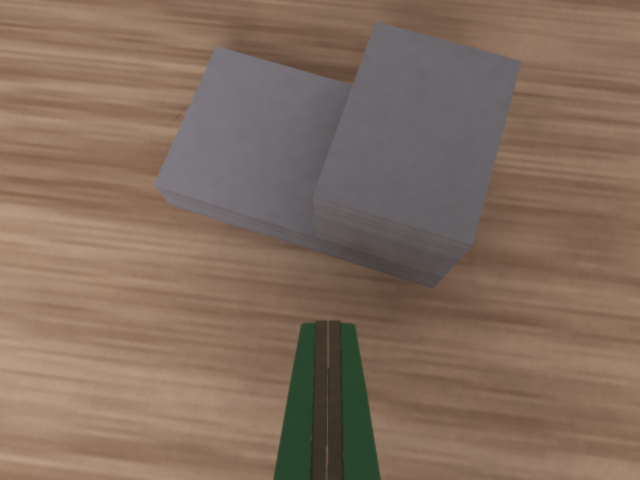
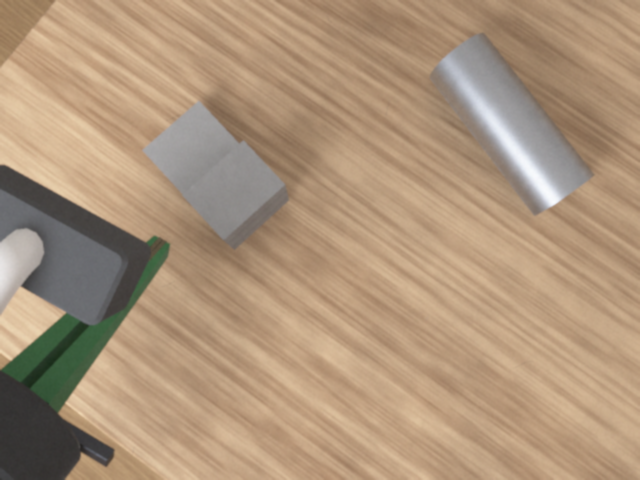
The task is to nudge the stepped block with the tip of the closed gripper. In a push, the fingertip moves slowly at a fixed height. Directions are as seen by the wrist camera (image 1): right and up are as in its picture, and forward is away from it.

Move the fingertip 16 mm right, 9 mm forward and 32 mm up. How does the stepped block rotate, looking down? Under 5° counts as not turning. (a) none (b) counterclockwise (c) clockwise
b
